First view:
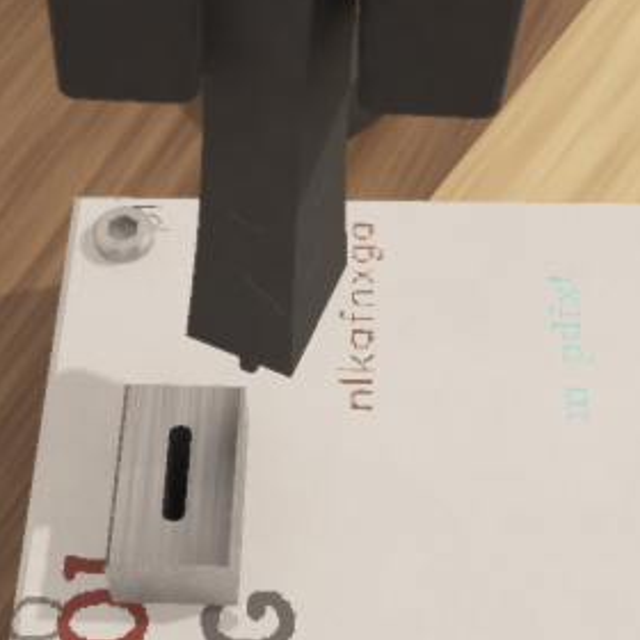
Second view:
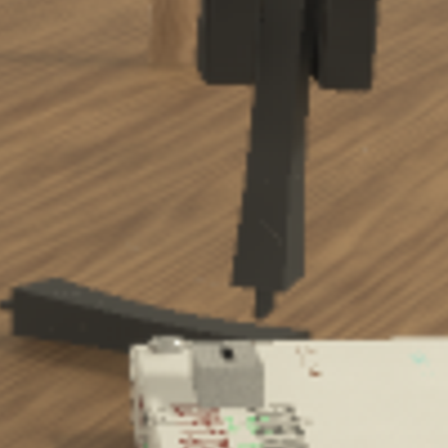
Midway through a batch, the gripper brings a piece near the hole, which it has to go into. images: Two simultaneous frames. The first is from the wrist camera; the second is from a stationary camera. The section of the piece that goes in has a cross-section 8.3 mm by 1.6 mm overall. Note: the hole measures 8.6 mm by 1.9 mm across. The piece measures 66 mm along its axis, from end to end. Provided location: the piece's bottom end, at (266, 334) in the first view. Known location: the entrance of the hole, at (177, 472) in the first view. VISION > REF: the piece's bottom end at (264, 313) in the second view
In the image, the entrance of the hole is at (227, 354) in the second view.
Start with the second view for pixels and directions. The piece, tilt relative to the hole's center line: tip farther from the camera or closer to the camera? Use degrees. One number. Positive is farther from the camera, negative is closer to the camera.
2.3

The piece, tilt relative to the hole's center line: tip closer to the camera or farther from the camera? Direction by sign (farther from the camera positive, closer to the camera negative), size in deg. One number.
2.3

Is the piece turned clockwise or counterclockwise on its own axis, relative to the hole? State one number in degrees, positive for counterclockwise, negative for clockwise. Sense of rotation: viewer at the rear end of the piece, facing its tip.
-21.4

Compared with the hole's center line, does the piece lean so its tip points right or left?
left

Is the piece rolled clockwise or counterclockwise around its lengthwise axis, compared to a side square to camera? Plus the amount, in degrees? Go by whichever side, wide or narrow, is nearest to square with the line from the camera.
Can't tell exactly from this view: somewhere between 45.0° clockwise and 4.0° clockwise. A closer look or another angle would help.

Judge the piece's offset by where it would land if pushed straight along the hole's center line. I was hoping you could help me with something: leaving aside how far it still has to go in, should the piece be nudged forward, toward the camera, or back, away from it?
forward

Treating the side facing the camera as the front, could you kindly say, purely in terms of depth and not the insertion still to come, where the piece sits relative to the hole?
Behind it

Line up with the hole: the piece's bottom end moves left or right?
left

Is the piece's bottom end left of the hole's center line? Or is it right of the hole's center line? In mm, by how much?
6 mm right

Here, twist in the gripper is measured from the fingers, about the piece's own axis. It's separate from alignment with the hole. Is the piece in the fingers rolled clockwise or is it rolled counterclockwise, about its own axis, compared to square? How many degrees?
21.4° clockwise
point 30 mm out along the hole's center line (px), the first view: (139, 252)
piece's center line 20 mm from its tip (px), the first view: (273, 193)
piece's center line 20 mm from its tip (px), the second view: (273, 192)
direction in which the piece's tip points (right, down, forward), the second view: [-0.07, 0.96, 0.28]
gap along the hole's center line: 4 mm
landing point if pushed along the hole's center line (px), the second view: (264, 336)
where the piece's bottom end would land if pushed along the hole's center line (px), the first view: (267, 357)

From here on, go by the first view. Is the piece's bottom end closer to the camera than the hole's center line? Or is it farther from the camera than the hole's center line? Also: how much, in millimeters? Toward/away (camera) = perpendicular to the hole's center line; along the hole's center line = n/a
10 mm farther

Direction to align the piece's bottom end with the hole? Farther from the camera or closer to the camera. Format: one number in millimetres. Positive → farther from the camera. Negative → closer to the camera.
-10

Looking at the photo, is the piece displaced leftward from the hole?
No
